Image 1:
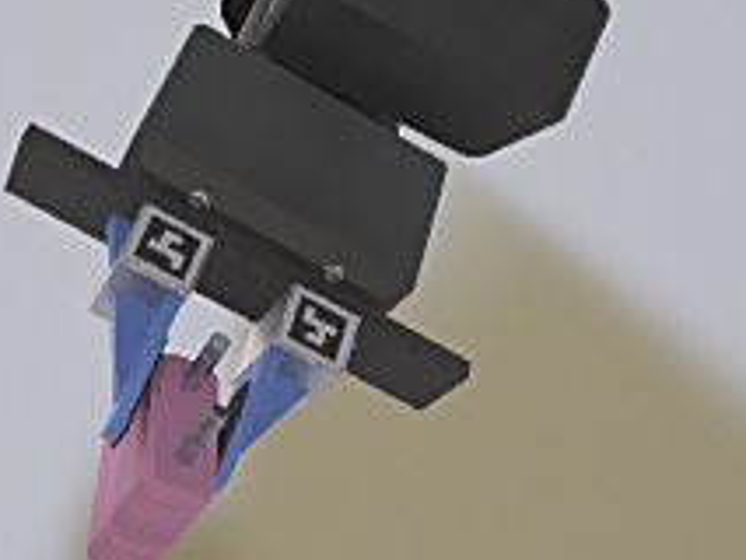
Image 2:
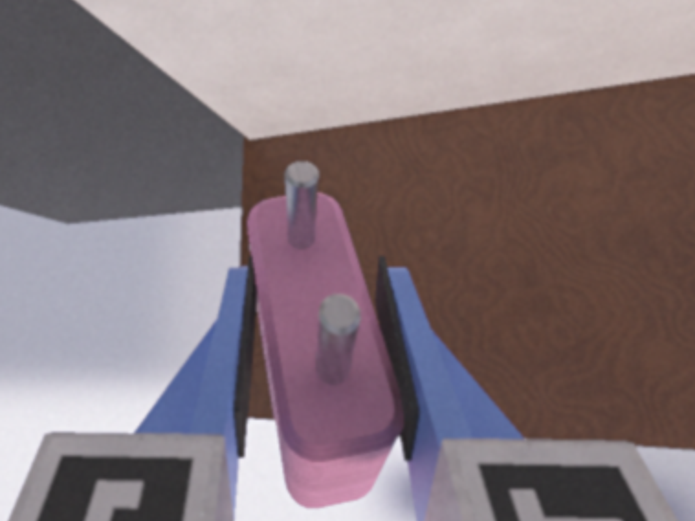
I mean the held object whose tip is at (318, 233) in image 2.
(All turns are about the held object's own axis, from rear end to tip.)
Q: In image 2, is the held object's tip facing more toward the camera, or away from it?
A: Toward
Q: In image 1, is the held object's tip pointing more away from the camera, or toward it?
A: Toward
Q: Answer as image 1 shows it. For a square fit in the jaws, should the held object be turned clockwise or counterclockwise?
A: Clockwise
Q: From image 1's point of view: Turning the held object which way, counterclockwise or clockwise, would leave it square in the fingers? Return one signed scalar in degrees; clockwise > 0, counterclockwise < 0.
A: +11
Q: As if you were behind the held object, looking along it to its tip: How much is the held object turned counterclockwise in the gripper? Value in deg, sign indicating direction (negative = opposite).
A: -11
